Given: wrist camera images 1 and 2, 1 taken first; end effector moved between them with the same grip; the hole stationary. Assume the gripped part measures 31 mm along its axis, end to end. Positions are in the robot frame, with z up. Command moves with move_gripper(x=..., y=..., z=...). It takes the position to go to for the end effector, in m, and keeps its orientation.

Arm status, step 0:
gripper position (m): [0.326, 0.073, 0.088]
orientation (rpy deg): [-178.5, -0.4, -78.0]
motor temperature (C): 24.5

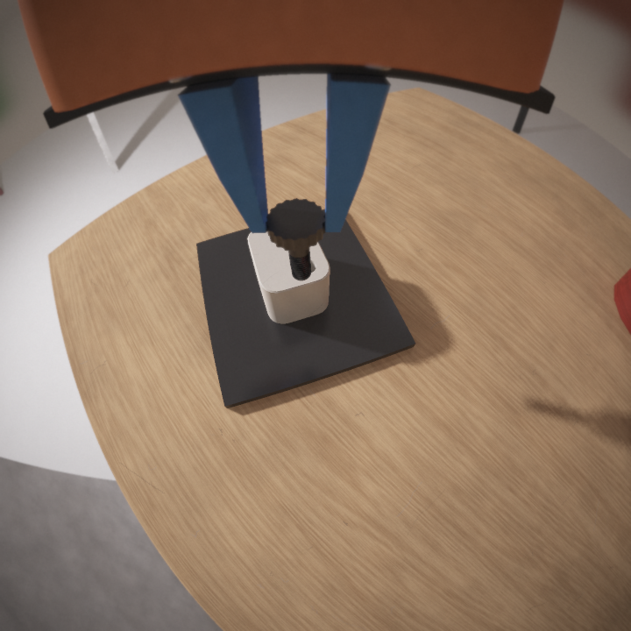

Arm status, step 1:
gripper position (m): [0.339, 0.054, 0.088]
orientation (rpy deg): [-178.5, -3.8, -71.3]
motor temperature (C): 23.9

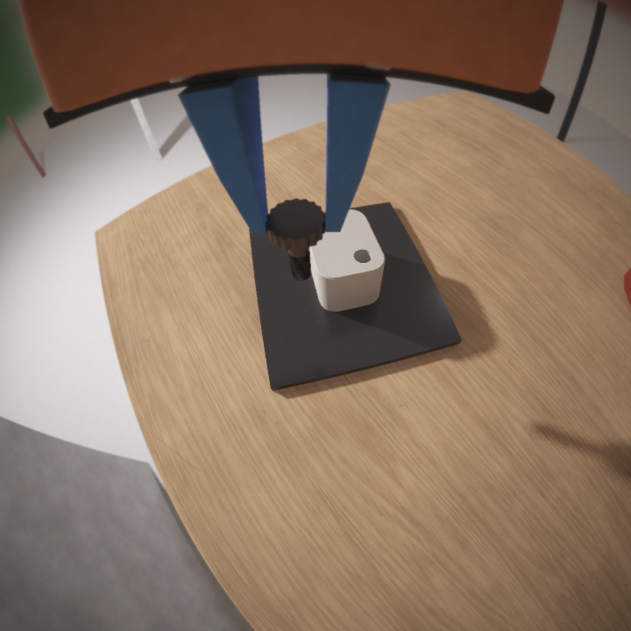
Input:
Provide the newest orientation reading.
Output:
[-178.5, -3.8, -71.3]

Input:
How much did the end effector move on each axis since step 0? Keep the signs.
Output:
[0.013, -0.019, 0.000]

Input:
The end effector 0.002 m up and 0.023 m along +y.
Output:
move_gripper(x=0.339, y=0.077, z=0.090)
